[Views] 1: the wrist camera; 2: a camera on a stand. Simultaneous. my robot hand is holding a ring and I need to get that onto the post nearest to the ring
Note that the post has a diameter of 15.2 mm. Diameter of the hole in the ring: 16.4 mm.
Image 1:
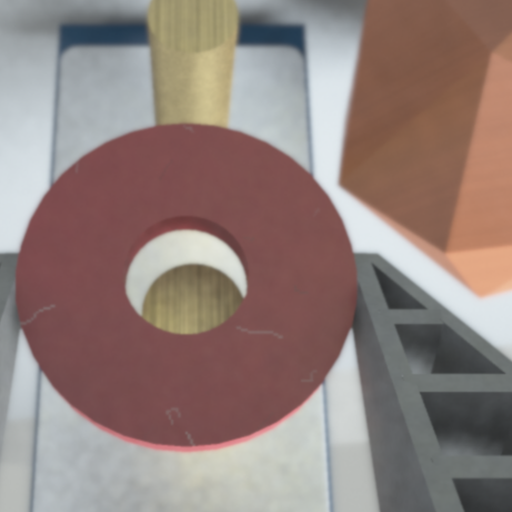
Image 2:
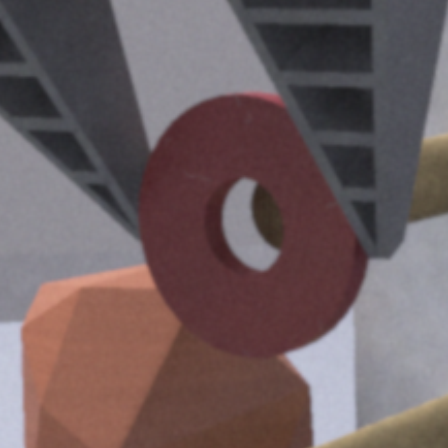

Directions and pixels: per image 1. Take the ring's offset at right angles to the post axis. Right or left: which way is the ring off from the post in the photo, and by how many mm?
Left, 1 mm
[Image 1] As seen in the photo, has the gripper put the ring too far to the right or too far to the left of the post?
It has put it too far to the left.
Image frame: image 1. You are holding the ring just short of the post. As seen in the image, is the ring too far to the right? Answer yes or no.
No
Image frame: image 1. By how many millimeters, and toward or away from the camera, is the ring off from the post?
1 mm away from the camera.
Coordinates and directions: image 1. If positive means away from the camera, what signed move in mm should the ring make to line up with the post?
-1 mm
